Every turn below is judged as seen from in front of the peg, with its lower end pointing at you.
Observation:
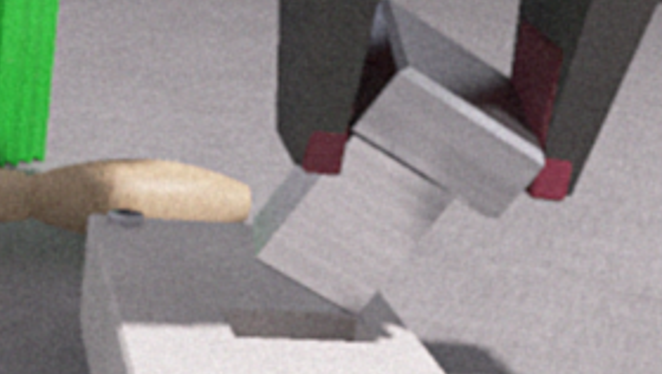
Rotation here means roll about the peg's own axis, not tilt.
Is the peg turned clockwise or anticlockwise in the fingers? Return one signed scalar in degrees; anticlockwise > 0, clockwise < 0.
4
